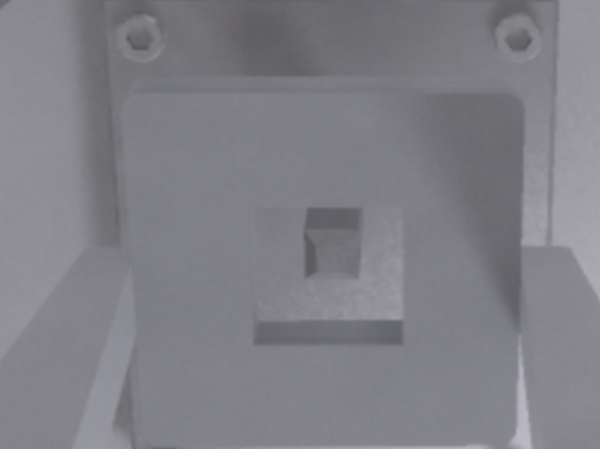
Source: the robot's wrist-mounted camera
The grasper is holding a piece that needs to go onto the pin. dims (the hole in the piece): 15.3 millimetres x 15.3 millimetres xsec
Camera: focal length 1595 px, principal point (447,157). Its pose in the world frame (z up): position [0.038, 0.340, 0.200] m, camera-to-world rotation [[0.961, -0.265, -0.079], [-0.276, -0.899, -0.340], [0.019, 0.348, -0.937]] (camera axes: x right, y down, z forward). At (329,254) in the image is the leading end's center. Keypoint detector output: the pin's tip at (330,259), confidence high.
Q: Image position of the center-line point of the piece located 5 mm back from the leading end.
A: (327,274)
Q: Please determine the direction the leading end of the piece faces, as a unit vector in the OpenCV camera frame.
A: [-0.02, -0.35, 0.94]
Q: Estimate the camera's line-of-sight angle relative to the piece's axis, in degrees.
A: 24.0 degrees
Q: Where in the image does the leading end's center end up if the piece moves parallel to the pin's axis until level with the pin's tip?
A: (341,158)
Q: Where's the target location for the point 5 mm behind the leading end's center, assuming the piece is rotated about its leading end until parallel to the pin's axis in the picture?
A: (327,274)
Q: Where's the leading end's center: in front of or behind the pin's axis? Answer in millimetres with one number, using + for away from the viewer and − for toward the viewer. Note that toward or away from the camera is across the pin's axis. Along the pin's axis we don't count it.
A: -14
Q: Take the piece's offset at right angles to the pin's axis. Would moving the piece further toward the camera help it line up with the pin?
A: No
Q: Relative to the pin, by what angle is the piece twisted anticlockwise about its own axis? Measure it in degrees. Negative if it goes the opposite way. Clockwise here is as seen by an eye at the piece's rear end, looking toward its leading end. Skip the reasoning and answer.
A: 0.0
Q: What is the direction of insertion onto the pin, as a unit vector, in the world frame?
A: [0.00, 0.00, -1.00]
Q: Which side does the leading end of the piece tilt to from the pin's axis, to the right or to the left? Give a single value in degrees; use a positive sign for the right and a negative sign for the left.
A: -0.2
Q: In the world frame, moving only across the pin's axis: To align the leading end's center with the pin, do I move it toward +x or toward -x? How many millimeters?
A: -x, 5 mm
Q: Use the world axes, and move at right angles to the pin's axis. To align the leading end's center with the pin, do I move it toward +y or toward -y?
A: -y
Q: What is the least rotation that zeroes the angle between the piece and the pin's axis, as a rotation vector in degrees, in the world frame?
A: [0, 0, 0]
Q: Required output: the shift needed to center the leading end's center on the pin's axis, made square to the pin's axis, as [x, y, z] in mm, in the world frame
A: [-5.3, -12.4, 0.0]
